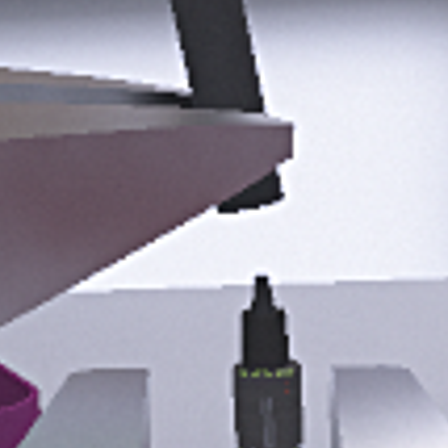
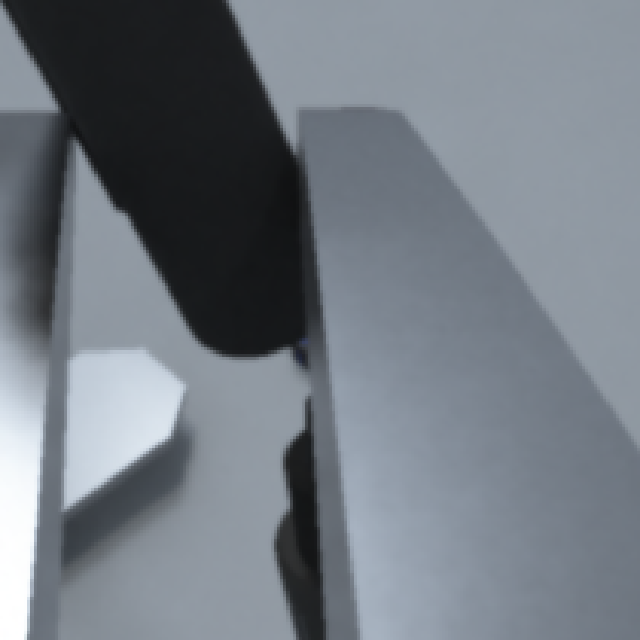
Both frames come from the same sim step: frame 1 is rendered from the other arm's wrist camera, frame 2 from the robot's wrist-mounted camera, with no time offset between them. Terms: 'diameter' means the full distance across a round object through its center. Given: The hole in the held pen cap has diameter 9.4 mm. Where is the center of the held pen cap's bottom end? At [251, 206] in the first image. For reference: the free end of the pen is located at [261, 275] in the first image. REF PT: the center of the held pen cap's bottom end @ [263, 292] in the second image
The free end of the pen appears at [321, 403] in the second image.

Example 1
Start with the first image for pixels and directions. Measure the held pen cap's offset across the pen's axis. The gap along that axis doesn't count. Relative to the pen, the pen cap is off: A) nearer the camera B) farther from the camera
B
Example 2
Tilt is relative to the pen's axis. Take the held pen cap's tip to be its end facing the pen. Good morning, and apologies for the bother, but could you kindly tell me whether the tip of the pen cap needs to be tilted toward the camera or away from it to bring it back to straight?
Away
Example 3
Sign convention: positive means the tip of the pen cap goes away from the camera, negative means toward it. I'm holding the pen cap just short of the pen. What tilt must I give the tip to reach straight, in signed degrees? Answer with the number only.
3
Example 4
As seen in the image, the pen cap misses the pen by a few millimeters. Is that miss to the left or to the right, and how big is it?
To the left, 1.2 mm
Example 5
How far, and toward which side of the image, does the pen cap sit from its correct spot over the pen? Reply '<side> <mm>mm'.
left 1.2mm
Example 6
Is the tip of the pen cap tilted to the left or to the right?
The tip is tilted to the right.
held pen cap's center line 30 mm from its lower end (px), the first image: [212, 28]
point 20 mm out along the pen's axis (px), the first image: [255, 158]
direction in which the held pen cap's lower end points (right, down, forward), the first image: [0.21, 0.95, 0.22]
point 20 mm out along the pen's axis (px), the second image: [281, 207]
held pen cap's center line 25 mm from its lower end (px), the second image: [141, 43]
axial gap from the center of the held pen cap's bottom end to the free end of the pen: 11.5 mm
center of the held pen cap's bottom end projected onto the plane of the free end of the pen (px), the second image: [287, 401]
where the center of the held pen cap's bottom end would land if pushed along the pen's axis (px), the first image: [254, 273]
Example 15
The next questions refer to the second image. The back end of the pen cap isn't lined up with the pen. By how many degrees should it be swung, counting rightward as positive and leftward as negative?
+9°
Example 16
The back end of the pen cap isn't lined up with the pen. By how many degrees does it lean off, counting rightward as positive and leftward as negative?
-9°
